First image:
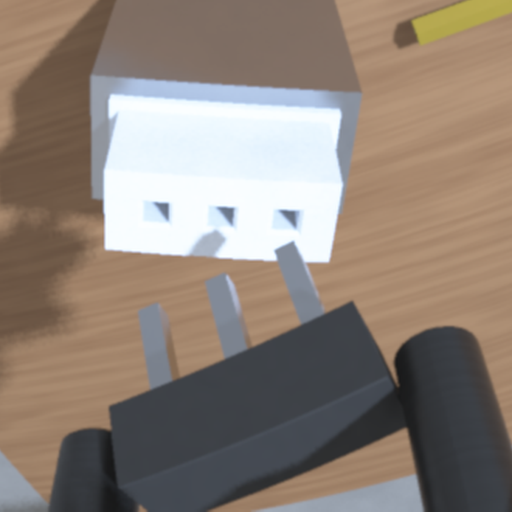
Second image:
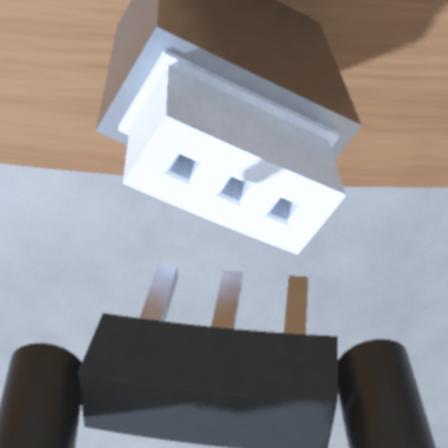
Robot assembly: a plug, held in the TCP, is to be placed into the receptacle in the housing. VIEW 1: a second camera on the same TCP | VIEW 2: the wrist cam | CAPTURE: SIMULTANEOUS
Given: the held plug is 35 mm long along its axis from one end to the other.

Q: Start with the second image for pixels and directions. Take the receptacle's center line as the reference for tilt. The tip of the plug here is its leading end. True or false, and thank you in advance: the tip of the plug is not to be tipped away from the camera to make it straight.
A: True
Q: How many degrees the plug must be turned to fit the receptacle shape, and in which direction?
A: 28.6° clockwise
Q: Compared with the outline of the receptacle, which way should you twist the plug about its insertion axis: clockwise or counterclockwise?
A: Twist it clockwise.
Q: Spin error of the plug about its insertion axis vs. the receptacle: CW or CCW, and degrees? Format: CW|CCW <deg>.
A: CCW 28.6
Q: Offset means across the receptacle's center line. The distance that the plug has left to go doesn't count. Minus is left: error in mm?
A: -2 mm
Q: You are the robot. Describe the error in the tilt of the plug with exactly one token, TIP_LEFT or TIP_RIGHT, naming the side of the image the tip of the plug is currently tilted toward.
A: TIP_RIGHT
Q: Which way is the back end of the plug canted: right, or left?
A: It's canted left.
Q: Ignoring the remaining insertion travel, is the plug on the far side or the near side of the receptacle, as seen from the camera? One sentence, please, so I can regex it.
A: It is on the far side.
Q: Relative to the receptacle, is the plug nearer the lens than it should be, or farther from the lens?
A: Farther
